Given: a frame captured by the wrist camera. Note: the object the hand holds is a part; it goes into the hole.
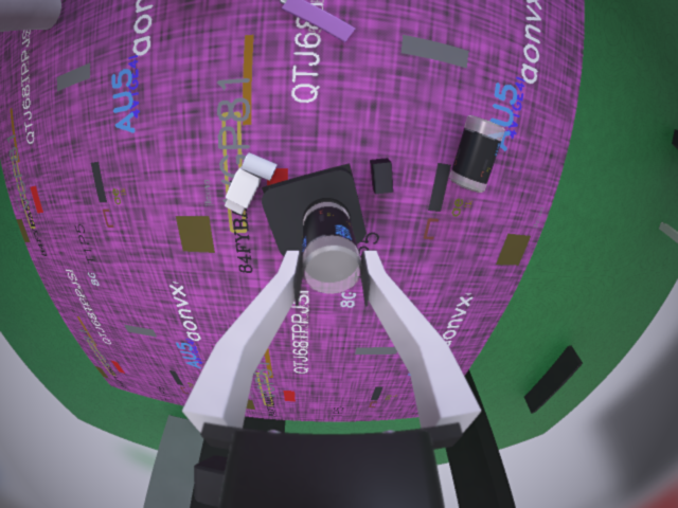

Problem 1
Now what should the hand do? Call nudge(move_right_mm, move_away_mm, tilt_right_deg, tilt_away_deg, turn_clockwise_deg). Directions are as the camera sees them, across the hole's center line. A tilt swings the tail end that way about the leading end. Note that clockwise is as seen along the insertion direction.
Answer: nudge(0.2, 11.0, -4, -6, 0)
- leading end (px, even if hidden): [326, 222]
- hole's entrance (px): [326, 220]
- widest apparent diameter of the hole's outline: 44 px
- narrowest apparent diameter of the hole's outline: 41 px
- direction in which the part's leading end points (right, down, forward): [-0.07, -0.56, 0.83]
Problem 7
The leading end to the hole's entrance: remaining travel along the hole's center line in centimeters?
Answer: Can't tell exactly at this size: about 1.10 to 3.90 cm. A closer look would settle it.
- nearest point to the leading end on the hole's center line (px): [326, 234]
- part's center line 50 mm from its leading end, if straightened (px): [325, 250]
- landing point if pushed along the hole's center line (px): [327, 209]
